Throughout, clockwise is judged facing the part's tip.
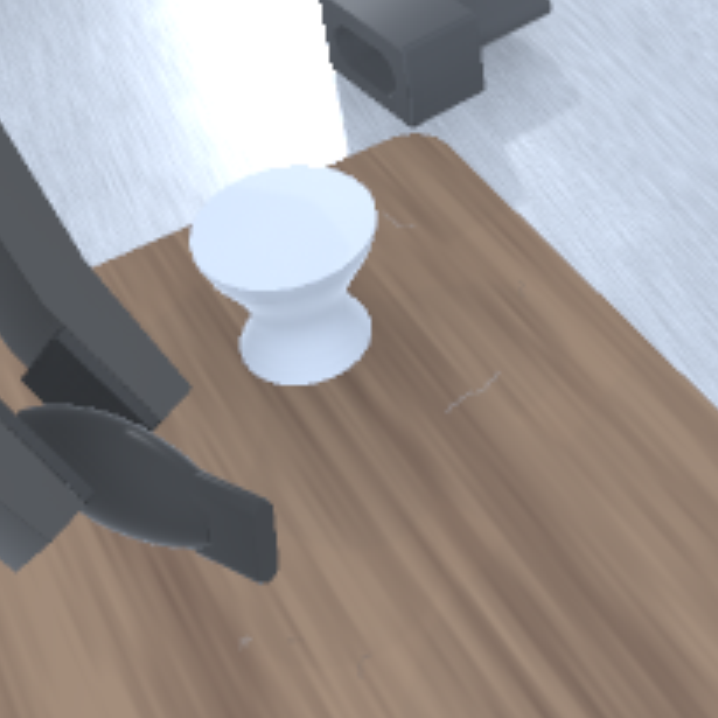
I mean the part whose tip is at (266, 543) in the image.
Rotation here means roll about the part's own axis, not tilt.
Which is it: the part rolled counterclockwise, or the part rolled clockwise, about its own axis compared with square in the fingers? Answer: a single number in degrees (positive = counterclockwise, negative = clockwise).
-19
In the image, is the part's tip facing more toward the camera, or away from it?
Toward
